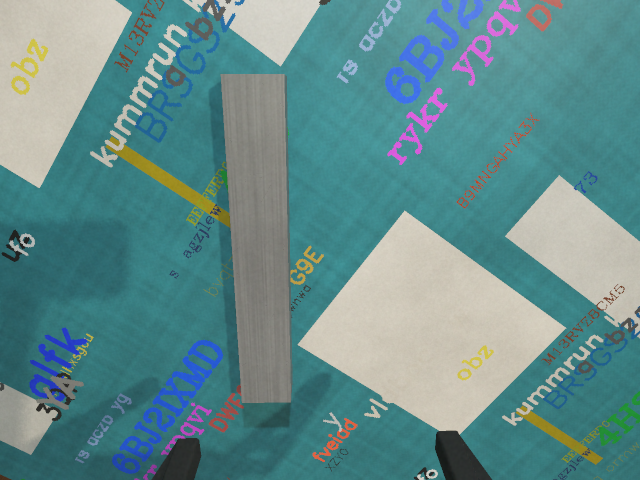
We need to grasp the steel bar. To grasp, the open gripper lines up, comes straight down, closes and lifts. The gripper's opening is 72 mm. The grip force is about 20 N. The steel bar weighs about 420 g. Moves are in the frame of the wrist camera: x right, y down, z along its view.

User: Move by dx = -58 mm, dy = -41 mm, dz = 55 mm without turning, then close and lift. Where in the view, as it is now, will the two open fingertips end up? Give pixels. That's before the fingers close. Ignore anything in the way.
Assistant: (100, 291) and (267, 287)

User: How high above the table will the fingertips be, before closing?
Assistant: 10 mm

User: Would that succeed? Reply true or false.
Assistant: false
